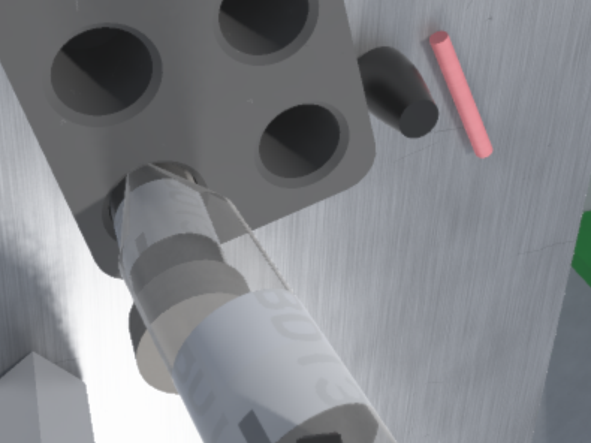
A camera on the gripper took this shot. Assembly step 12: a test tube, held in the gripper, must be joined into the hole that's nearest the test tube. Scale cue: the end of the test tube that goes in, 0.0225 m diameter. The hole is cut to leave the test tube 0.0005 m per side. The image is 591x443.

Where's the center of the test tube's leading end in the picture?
[140, 174]
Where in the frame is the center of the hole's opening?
[104, 76]
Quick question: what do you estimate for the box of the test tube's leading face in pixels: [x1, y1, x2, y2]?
[126, 162, 154, 186]
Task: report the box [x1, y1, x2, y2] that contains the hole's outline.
[51, 30, 154, 119]
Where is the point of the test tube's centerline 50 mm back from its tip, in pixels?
[257, 373]
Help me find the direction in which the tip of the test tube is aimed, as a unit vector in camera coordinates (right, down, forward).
[-0.53, -0.47, 0.71]
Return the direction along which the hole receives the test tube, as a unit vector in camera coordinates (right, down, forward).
[-0.38, -0.40, 0.84]
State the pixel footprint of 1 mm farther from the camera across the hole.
3.7
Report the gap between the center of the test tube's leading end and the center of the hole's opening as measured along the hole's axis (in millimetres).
42.2 mm
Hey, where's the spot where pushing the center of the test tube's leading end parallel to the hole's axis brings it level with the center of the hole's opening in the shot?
[109, 75]
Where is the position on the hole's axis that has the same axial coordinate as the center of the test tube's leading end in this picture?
[134, 175]
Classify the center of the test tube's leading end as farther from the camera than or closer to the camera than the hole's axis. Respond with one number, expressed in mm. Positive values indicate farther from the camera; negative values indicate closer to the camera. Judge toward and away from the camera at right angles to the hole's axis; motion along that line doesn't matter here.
0.2
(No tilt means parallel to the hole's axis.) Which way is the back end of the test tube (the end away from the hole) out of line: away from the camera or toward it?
Away from the camera
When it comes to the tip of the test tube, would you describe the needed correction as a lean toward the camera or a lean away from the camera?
Away
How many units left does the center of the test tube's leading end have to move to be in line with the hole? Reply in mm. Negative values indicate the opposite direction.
1.2
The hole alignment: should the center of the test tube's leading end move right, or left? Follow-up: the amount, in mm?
Left, 1.2 mm
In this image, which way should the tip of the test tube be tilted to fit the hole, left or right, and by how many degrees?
Right, 9 degrees
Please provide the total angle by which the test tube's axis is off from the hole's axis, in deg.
12 deg
